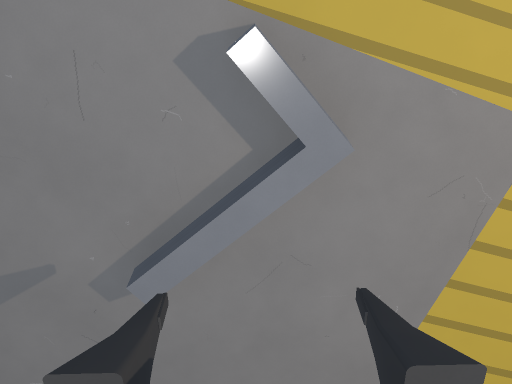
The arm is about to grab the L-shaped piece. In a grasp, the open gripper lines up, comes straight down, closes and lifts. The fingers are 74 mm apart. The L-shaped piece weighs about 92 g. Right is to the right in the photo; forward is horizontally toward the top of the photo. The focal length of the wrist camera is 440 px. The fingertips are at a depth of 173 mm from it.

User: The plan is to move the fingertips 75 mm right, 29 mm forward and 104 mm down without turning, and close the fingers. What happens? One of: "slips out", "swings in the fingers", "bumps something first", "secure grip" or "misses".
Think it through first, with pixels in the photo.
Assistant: Open fingertips: (323, 143) and (450, 140)
Their height above the table: 11 mm
Way in: a finger hits the L-shaped piece at (325, 145).
Answer: bumps something first

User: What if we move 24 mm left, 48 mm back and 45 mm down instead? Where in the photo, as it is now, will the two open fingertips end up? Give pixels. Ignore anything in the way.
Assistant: (145, 317) and (284, 314)

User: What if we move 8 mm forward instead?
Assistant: (166, 280) and (358, 275)
